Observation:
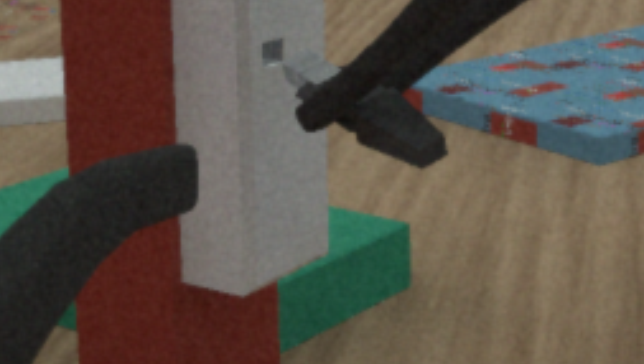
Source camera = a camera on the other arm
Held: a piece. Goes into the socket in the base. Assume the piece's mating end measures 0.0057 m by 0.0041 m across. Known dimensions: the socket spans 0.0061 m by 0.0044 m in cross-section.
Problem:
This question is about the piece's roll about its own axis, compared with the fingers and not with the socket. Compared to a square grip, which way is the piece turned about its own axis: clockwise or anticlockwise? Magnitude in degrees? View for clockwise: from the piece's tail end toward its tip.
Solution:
Can't tell exactly from this view: probably between 11 degrees anticlockwise and 43 degrees anticlockwise. I'd look again from closer, or from another side.

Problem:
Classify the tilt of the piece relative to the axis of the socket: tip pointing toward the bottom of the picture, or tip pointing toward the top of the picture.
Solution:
up

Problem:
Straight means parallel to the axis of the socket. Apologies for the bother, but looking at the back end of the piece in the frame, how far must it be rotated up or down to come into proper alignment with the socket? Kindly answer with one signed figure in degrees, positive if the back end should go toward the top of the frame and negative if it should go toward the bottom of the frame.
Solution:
+15°

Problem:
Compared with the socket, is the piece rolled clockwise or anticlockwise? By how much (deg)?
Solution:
Unclear from this view: probably between 2 degrees clockwise and 30 degrees anticlockwise. I'd look again from closer, or from another side.

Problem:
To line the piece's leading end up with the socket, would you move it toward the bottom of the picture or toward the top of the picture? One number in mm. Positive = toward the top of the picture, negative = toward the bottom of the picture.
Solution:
1

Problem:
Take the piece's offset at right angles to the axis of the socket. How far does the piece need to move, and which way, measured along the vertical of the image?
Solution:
1 mm toward the top

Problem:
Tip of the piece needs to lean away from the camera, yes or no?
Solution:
No

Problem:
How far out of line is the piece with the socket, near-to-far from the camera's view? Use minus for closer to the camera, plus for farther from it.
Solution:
-1 mm

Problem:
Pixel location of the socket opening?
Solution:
(272, 52)

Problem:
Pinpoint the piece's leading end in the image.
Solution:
(296, 64)

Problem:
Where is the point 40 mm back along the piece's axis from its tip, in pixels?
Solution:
(422, 144)

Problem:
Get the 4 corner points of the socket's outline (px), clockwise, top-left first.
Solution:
(262, 43), (282, 37), (283, 61), (262, 67)

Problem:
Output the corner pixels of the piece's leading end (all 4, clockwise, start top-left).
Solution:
(280, 61), (306, 48), (311, 66), (285, 80)

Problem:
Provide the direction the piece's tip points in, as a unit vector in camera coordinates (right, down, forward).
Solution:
[-0.59, -0.31, 0.75]

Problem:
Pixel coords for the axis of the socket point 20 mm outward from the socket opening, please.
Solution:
(362, 65)

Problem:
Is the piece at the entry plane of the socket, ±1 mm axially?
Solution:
no

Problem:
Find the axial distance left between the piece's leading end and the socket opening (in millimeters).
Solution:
6 mm

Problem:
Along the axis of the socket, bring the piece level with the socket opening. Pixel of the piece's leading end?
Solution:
(267, 60)
